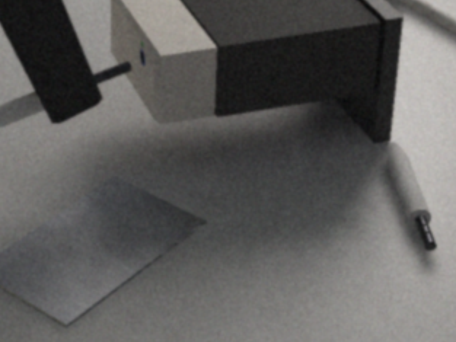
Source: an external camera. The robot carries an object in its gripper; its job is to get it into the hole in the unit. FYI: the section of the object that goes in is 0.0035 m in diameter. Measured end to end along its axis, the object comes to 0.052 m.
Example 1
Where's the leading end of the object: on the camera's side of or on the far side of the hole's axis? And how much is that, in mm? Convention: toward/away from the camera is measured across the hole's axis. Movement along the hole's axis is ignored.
camera's side, 2.4 mm
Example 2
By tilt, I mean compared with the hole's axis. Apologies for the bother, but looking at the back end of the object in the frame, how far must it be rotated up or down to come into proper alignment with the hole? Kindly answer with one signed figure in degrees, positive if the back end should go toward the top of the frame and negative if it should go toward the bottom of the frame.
+12°
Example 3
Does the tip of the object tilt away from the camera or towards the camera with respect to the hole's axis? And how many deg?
towards, 3 degrees
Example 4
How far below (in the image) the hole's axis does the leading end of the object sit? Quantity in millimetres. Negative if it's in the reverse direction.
+2.0
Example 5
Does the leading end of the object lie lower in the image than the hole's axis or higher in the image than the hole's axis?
lower
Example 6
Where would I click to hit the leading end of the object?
(130, 65)
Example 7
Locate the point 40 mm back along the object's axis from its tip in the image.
(13, 110)
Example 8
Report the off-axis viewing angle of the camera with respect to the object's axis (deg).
77 degrees
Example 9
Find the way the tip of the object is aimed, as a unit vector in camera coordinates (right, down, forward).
[0.93, -0.34, 0.15]
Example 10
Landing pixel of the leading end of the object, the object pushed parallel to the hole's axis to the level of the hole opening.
(145, 63)
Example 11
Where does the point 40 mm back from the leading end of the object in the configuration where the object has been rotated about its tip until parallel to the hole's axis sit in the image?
(7, 84)
